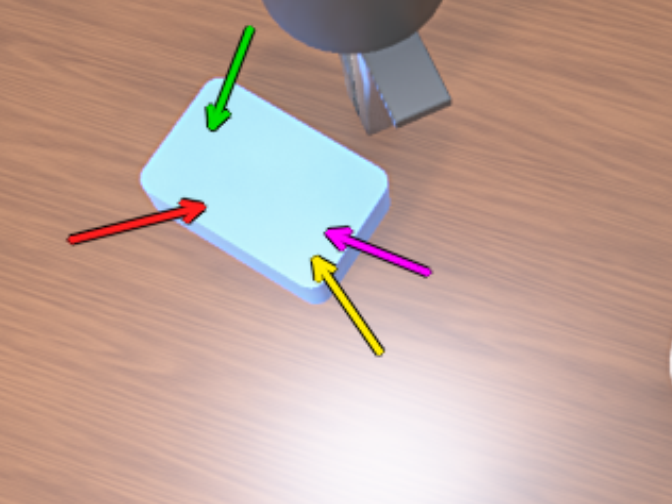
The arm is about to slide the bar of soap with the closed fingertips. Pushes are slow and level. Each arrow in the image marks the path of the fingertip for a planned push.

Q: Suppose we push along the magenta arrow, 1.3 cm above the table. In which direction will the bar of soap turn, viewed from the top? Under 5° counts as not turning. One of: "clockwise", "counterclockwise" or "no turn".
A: no turn
